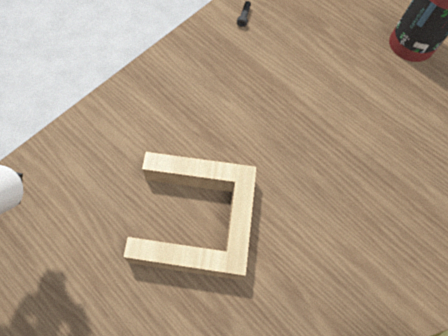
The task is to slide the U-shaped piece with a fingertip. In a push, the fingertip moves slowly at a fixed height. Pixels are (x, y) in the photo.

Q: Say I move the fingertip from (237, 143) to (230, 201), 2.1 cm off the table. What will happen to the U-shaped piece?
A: It slides, and turns clockwise by about 10° (seen from above).
